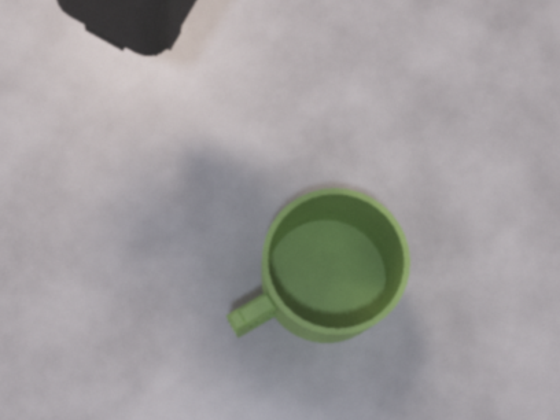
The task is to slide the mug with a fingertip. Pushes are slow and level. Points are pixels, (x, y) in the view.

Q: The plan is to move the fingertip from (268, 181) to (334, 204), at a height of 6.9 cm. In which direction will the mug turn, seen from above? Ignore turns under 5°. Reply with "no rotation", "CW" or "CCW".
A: CW
